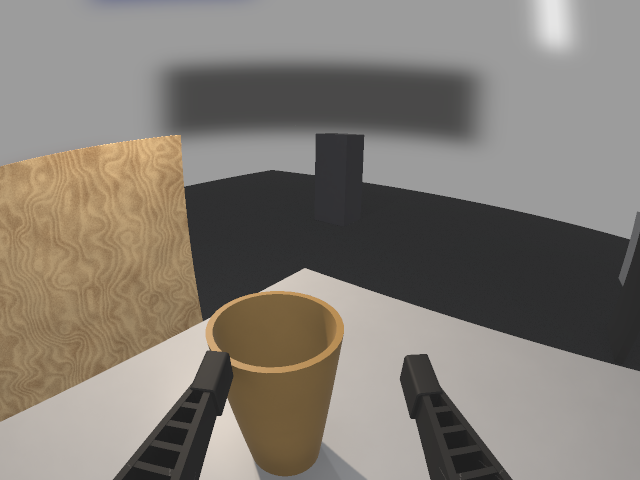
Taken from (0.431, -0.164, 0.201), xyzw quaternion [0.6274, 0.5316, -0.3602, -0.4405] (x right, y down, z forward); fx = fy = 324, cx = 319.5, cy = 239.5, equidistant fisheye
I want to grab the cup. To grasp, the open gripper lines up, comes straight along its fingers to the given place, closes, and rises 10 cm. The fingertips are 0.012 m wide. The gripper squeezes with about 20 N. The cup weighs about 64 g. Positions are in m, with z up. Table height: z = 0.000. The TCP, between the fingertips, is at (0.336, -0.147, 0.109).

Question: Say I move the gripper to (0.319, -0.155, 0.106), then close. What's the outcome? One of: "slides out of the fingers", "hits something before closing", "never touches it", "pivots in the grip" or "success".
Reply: hits something before closing

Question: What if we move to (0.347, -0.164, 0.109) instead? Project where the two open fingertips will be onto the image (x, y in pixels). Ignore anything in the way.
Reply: (188, 384) and (371, 394)

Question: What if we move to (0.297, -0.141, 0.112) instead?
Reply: (247, 308) and (385, 310)

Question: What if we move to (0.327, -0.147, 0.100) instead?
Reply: (235, 365) and (391, 368)

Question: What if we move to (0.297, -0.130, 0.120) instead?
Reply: (267, 294) and (406, 295)

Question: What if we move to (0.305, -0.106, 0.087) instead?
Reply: (316, 350) and (441, 347)

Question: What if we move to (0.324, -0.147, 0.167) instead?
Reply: (216, 220) and (410, 223)

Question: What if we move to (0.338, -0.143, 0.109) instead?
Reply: (241, 367) and (412, 369)
